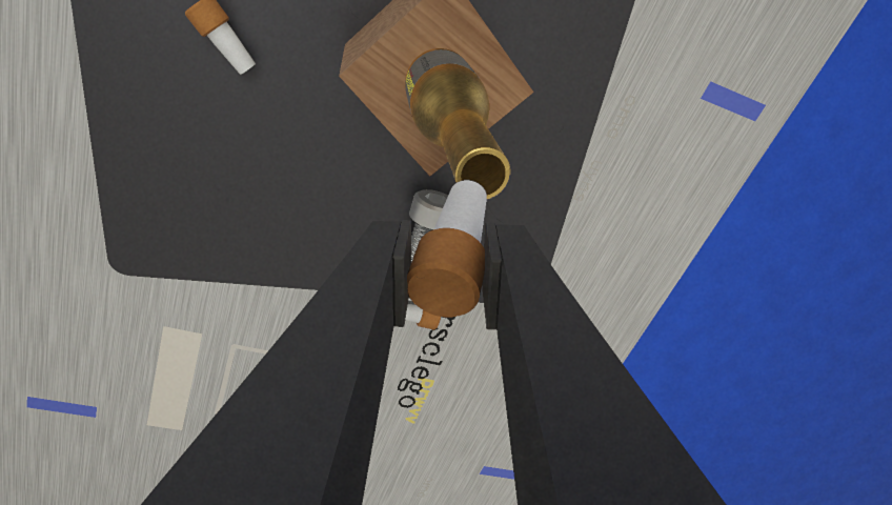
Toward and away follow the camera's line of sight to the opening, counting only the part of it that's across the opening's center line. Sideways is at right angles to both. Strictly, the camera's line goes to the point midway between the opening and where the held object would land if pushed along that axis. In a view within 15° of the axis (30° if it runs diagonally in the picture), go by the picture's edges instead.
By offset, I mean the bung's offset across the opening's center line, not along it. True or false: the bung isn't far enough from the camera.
False
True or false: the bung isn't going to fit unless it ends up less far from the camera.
True
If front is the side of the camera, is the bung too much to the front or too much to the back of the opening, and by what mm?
Too much to the back, 1.9 mm.
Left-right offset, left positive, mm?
6.4 mm
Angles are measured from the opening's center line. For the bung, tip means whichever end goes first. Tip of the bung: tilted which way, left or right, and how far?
21° to the right
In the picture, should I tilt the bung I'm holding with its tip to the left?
Yes
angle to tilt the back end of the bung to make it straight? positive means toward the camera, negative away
+3°
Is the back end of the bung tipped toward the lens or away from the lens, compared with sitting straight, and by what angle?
Away from the lens, 3°
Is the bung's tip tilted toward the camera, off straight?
Yes.
